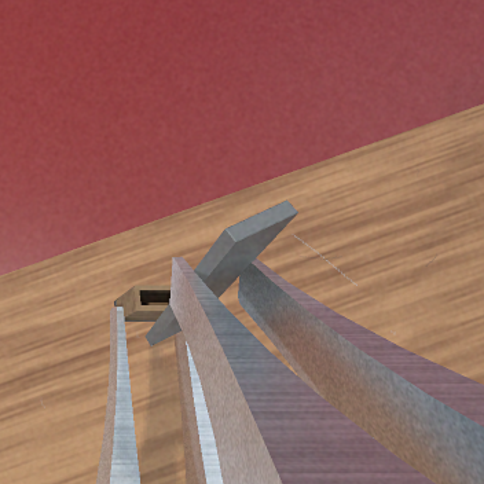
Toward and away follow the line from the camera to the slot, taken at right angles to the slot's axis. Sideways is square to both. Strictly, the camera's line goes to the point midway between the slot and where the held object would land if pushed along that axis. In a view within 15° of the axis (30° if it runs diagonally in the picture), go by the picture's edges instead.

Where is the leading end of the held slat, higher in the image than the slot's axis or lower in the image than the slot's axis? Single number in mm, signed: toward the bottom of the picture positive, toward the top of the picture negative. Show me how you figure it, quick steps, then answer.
Tip at (169,330), slot at (167,297)
Gap along the axis ≈ 1.6 mm
Pushed straight in, it lands at (167,331)
Its miss has a component of 31.0 px toward the bottom of the picture
Scale that way ≈ 3.56 px/mm
Offset = 31.0 / 3.56 = 8.7 mm
Final answer: 8.7

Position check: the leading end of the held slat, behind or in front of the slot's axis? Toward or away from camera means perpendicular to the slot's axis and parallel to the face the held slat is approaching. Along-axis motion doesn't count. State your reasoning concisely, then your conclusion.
Tip at (169,330), slot at (167,297)
Gap along the axis ≈ 1.6 mm
Pushed straight in, it lands at (167,331)
Its miss has a component of 14.5 px toward the viewer
Scale that way ≈ 3.16 px/mm
Offset = 14.5 / 3.16 = 4.6 mm
Final answer: In front

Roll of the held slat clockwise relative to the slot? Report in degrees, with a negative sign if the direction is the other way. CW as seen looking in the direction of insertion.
-24

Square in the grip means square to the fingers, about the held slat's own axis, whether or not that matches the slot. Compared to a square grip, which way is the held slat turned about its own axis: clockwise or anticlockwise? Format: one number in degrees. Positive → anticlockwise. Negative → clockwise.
24

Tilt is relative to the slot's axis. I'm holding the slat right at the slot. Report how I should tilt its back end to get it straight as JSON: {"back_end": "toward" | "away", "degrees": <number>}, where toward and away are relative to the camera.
{"back_end": "toward", "degrees": 5}

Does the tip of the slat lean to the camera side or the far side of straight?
It leans to the camera side, by 5°.

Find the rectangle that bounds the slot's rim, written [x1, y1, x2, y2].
[139, 290, 195, 305]

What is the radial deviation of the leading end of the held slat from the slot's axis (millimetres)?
9.8 mm
